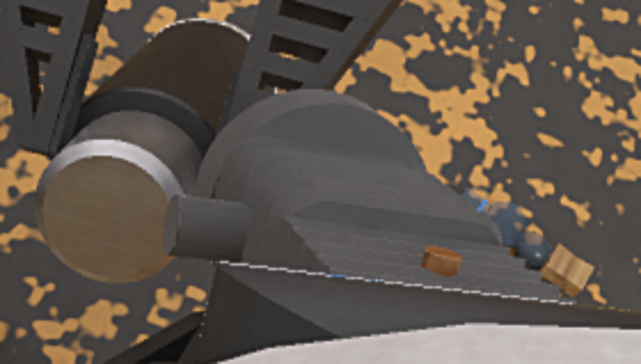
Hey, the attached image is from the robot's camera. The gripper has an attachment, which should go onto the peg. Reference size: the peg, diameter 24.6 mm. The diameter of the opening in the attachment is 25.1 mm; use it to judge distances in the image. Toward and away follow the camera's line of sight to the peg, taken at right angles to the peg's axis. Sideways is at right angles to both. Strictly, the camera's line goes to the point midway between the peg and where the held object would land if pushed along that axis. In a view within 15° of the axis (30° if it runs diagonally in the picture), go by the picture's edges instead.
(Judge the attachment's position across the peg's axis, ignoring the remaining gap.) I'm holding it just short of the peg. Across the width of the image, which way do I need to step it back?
To the left.
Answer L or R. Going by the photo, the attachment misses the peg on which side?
R
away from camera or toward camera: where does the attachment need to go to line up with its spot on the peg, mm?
away from camera, 25 mm
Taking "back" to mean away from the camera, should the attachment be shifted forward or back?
back
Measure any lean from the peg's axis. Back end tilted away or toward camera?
toward
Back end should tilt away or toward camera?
away
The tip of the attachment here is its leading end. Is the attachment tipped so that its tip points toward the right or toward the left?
Its tip points toward the left.
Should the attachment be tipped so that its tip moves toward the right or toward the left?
Its tip should move toward the right.
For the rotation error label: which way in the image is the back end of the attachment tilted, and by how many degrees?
Right, 19°
